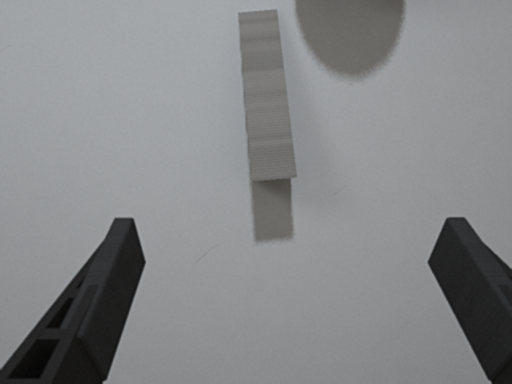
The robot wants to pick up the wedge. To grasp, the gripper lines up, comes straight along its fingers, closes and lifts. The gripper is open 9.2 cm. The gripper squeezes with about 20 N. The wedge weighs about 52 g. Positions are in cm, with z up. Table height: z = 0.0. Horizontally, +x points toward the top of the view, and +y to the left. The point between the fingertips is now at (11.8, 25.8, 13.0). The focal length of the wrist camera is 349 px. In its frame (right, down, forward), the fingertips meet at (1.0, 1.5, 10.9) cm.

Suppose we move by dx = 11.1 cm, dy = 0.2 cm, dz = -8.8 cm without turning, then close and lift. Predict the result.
The fingers miss it, and close on air.

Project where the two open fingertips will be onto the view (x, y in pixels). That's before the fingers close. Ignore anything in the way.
(186, 14) and (352, 14)
